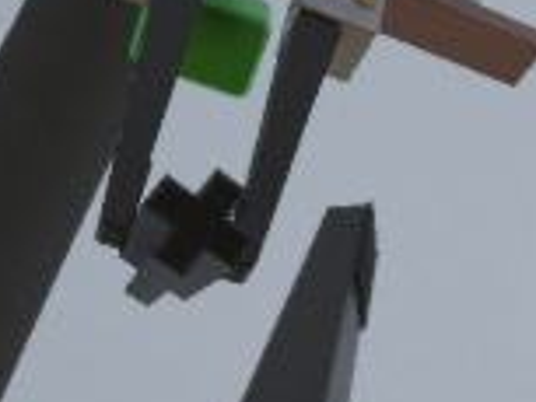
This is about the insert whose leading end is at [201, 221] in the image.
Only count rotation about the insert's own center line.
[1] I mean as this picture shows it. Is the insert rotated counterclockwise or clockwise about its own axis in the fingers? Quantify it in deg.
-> 19° clockwise
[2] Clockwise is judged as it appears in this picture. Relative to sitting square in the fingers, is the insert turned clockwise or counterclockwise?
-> Clockwise
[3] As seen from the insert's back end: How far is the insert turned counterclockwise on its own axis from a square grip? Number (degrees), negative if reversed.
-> +19
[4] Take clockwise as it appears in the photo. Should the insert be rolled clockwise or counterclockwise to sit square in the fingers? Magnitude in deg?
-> 19° counterclockwise
